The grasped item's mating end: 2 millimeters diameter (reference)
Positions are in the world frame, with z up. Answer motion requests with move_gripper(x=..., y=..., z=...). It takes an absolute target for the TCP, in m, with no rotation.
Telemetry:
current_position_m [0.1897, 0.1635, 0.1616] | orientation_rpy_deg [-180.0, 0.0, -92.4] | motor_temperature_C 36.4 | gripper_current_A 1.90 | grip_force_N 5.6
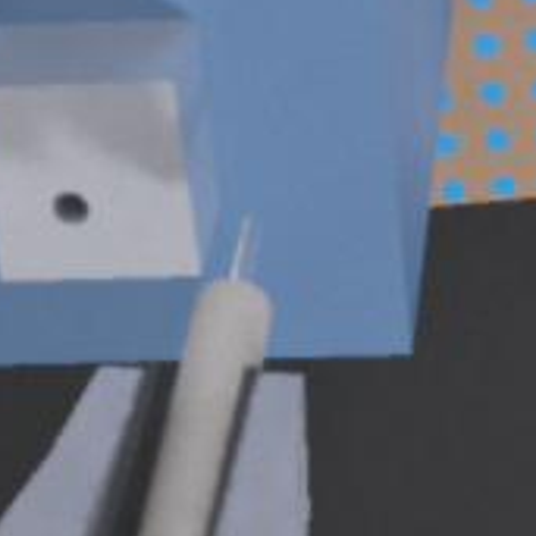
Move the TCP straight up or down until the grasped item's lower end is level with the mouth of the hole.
move_gripper(x=0.1897, y=0.1635, z=0.1603)

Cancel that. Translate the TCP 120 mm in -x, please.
move_gripper(x=0.0697, y=0.1635, z=0.1616)
